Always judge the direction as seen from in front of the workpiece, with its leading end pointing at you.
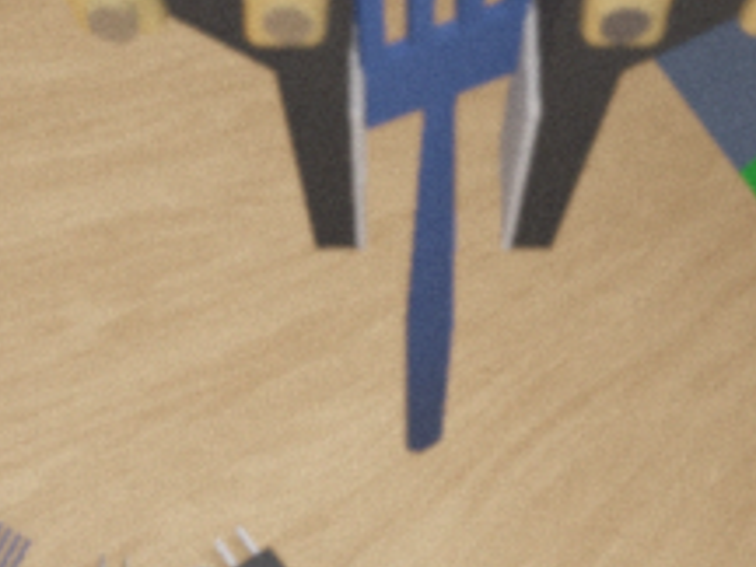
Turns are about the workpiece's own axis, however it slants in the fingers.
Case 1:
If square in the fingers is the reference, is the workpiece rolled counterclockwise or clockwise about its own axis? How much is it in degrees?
23.5 degrees clockwise
